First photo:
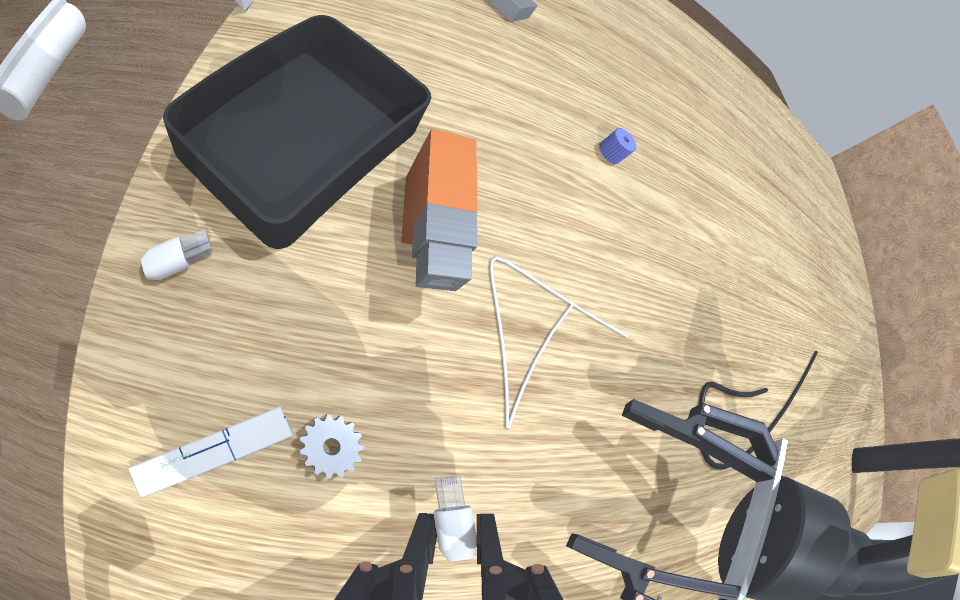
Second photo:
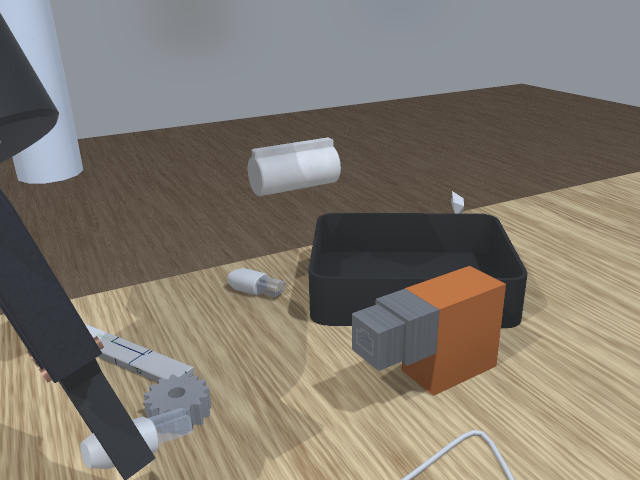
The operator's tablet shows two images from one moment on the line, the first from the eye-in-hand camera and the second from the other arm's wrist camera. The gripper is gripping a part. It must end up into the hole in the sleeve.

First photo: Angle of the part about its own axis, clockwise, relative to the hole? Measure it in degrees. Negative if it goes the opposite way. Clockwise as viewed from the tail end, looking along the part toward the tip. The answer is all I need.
-24
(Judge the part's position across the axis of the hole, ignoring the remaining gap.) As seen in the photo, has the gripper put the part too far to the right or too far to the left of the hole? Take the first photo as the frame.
It has put it too far to the right.
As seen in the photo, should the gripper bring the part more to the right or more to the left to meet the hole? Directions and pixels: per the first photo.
It should bring it more to the left.
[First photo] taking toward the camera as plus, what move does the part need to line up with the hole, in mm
+3.5 mm
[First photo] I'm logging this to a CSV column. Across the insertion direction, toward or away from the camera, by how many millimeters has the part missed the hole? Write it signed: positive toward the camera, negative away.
-3.5
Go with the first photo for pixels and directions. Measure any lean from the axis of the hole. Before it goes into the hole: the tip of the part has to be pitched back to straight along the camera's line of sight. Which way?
Toward the lens
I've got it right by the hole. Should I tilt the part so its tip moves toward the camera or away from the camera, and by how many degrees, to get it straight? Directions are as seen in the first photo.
Tip toward the camera, 6°
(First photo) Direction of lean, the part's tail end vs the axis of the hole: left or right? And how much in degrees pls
right, 7°
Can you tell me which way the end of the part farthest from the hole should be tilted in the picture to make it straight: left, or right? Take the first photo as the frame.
Left
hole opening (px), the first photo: (442, 283)
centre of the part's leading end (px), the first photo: (447, 477)
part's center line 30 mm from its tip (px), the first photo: (457, 539)
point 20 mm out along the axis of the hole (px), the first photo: (442, 324)
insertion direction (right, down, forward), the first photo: [-0.01, -0.96, 0.27]
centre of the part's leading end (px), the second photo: (185, 421)
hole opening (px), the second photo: (364, 342)
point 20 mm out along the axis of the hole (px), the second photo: (329, 355)
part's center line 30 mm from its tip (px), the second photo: (111, 446)
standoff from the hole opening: 91.0 mm
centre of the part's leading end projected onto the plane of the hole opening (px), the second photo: (368, 349)
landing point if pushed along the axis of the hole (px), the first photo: (447, 285)
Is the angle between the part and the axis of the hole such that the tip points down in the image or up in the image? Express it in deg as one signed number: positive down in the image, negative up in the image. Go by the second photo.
3
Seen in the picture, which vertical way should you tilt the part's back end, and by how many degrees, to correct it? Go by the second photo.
Down, 3°
